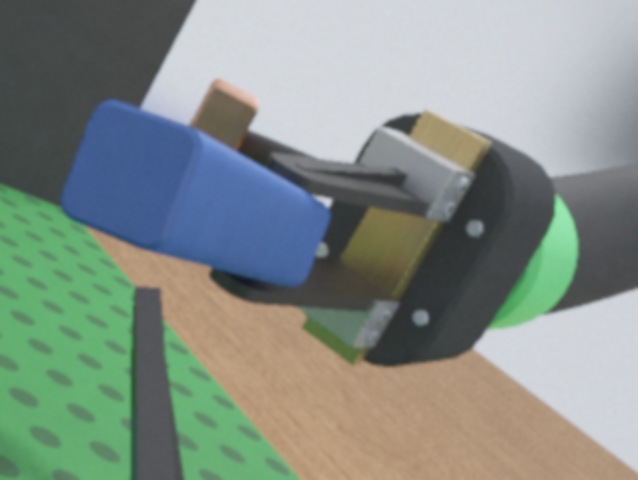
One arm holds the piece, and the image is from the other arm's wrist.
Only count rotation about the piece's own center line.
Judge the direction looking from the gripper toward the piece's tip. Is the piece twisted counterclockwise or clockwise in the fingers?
clockwise
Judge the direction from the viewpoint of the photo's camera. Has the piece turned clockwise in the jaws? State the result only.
no
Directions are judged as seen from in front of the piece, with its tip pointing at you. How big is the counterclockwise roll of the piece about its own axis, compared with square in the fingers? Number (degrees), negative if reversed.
+10
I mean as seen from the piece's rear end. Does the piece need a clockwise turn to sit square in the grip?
no
